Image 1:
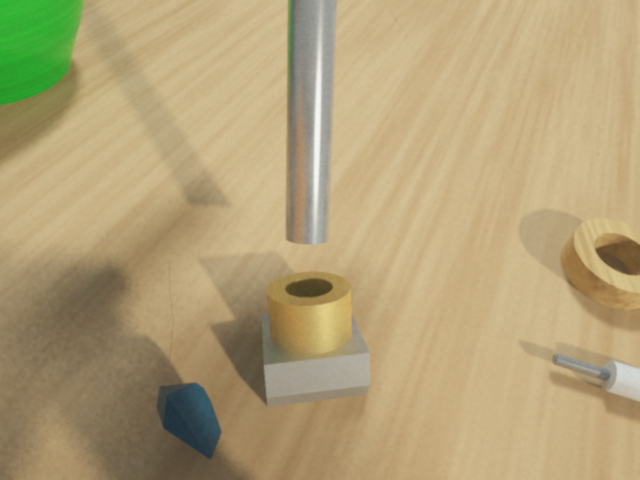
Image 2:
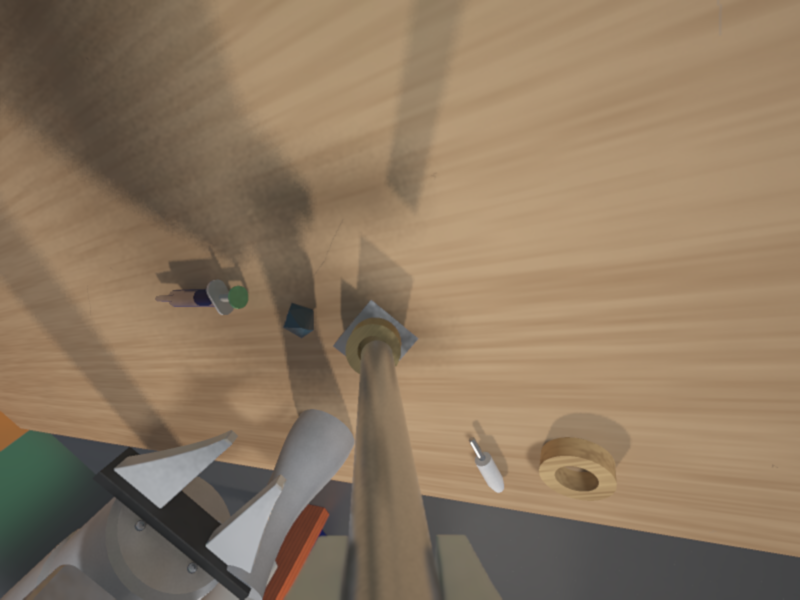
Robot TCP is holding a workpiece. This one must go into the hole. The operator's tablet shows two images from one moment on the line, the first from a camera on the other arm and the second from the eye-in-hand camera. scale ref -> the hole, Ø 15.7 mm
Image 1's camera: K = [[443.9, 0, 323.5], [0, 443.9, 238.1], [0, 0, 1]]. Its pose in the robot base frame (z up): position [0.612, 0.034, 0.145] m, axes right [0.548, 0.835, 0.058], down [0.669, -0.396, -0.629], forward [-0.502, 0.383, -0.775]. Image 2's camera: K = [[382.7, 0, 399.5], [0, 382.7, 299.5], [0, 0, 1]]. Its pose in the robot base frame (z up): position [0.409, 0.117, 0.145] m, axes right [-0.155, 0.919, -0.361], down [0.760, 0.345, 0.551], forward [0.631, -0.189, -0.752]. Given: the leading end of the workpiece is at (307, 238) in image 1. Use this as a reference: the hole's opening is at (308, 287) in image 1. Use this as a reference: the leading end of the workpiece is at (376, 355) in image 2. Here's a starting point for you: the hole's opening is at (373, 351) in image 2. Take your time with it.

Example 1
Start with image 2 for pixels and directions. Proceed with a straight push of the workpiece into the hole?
Not yet. Tilt the workpiece's rear end 5 degrees left, pivoting on its leading end. Shift the workpiece 2 mm left and 3 mm away from the camera. Then slide it straight in.
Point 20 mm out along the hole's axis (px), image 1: (306, 228)
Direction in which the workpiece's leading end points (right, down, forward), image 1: [-0.03, 0.97, 0.24]
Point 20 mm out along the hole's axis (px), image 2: (369, 364)
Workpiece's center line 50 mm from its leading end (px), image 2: (380, 403)
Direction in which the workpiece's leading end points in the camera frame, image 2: [-0.08, -0.16, 0.98]
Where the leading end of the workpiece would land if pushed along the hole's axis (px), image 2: (379, 346)
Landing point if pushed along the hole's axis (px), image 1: (309, 282)
